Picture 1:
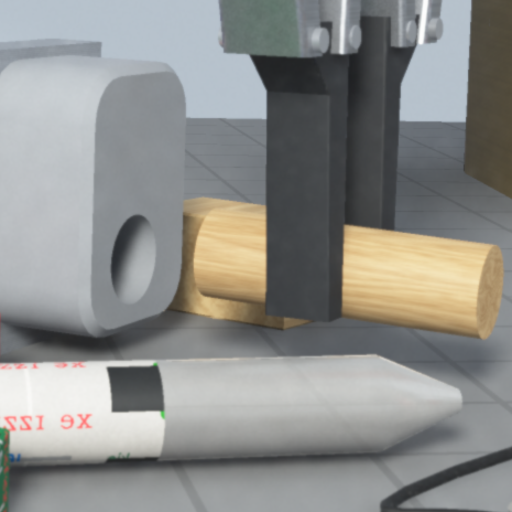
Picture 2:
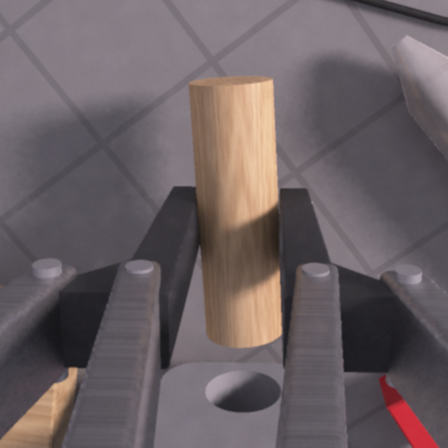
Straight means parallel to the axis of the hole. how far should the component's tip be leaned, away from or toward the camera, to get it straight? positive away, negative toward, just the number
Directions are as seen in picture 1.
+3.9°

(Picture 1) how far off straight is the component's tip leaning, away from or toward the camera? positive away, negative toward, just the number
-3.9°

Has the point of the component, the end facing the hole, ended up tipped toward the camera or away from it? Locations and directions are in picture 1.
Toward the camera

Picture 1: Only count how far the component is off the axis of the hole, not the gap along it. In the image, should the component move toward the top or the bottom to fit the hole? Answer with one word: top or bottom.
bottom

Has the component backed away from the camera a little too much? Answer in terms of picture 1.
No

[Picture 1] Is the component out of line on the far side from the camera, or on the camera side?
On the camera side, 1.1 mm.

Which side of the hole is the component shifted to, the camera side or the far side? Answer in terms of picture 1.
The camera side, 1.1 mm.
